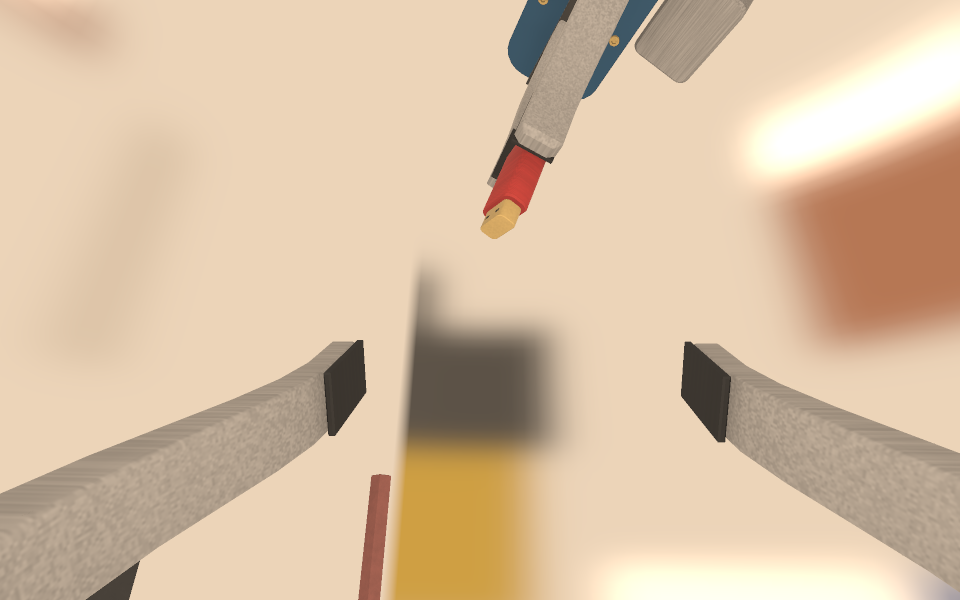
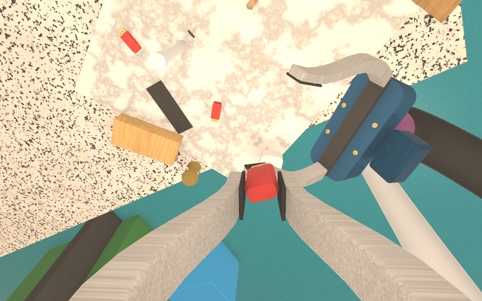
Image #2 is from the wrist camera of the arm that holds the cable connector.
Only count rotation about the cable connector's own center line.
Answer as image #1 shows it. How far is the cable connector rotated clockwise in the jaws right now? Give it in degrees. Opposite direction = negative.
+15
